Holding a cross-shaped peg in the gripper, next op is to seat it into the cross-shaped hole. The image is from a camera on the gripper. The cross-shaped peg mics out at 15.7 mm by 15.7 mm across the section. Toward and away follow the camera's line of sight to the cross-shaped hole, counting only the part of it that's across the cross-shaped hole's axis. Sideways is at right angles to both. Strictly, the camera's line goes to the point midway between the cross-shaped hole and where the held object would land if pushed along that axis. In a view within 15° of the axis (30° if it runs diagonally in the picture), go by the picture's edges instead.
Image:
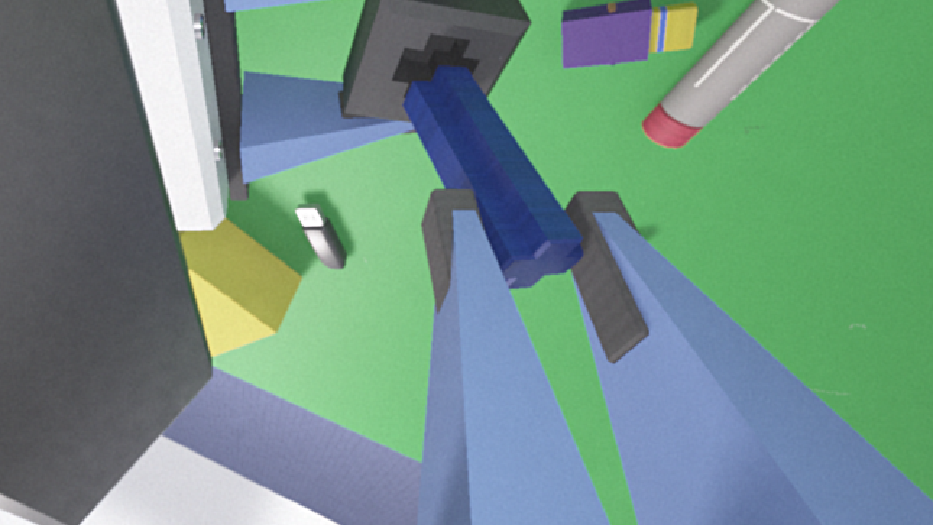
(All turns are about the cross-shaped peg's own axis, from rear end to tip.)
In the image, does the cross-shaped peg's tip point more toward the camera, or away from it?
Away
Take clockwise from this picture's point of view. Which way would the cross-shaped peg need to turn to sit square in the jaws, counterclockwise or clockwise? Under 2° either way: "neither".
Counterclockwise
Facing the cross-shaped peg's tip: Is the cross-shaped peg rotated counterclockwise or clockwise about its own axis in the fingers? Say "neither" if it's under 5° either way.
Counterclockwise
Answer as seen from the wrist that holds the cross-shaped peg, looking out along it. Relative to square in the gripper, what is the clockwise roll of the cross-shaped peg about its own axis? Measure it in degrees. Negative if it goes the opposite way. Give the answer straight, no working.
12
